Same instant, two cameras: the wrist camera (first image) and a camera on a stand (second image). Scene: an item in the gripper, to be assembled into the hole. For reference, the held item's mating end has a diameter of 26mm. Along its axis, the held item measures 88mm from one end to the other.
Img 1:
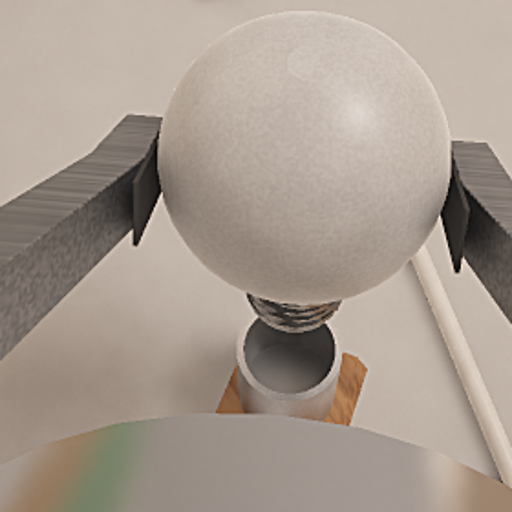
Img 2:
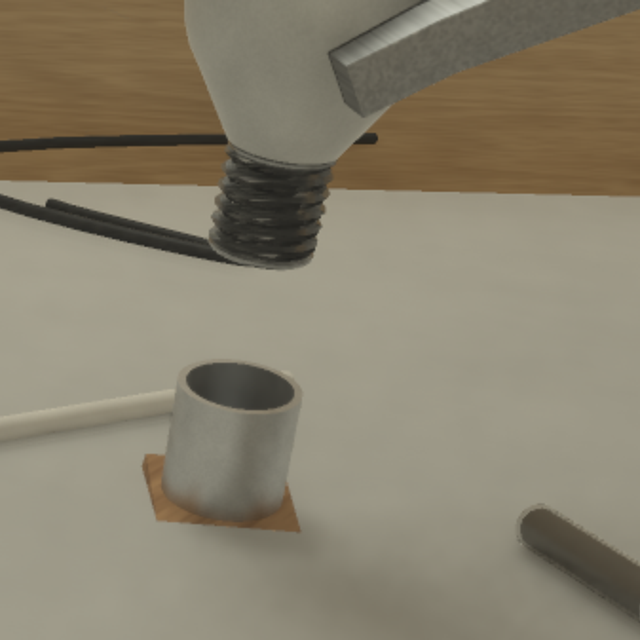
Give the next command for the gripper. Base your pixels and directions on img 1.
Swing the item's back end 2.6° away from the camera, pivoting on its leading end. Move the item 1 mm towards the camera. Then guide it straight in.
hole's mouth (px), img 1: [289, 348]
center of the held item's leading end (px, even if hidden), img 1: [294, 286]
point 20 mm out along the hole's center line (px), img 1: [292, 317]
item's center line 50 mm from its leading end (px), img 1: [302, 182]
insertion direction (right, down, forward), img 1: [-0.03, 0.64, 0.77]
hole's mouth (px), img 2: [240, 385]
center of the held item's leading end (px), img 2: [259, 250]
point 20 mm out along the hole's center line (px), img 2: [253, 310]
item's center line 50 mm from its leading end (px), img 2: [305, 41]
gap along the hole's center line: 35 mm
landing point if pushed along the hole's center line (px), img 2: [235, 386]
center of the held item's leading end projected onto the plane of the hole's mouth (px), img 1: [290, 344]
